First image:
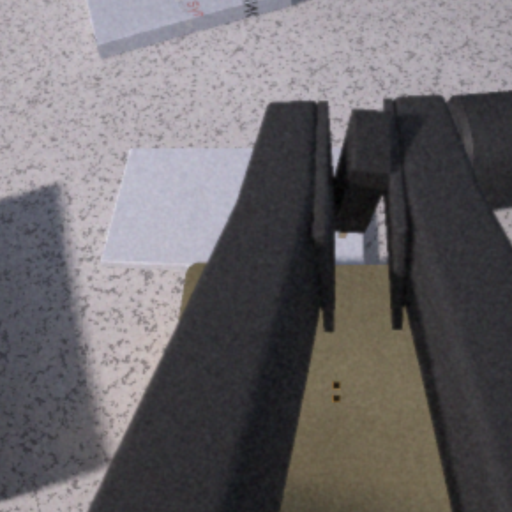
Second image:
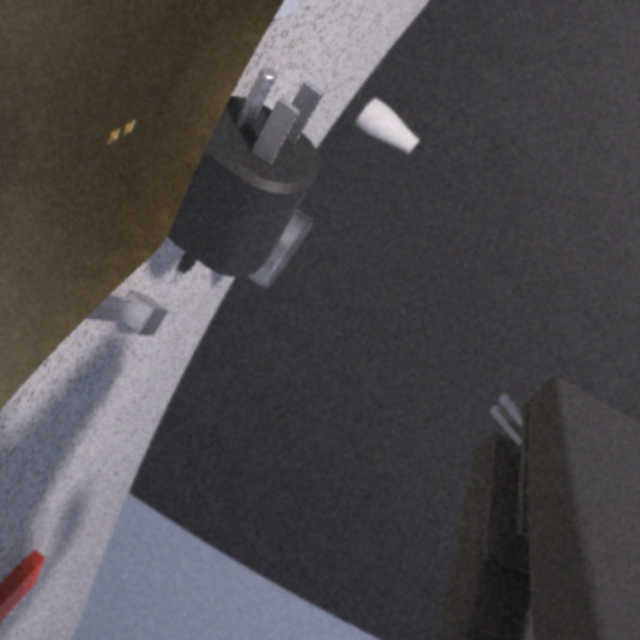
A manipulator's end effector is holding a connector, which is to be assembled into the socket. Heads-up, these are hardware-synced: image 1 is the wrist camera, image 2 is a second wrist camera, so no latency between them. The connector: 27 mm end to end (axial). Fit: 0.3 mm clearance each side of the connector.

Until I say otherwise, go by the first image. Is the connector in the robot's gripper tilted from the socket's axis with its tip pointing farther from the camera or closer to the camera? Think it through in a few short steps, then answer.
Tip at (342, 224)
20 mm back along its center line: (363, 165)
If it were straight, that would be at (344, 130)
The difference has a component of 29.7 px closer to the camera
At about 6.0 px/mm, that's 29.7 / 6.0 = 5.0 mm
Its back end leans asin(5.0 / 20) = 14° that way, so its tip points farther from the camera
So: farther
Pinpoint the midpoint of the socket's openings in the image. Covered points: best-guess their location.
(336, 391)
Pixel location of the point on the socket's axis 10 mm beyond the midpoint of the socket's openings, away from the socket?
(337, 376)
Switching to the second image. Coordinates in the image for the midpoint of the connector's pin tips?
(497, 402)
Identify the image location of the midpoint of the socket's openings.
(121, 132)
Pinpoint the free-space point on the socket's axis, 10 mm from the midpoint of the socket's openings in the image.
(170, 168)
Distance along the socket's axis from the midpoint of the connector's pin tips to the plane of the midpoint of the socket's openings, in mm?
68.9 mm
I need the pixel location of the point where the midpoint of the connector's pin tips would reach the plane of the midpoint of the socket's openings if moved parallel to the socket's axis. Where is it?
(122, 131)
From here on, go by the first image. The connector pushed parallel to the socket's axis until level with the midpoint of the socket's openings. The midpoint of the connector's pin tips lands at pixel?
(336, 391)
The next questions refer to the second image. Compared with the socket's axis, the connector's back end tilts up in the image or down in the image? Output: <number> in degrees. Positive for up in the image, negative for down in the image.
-14
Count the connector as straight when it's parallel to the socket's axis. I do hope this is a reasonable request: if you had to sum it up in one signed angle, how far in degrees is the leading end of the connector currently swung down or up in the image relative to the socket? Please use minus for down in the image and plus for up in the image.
+14°
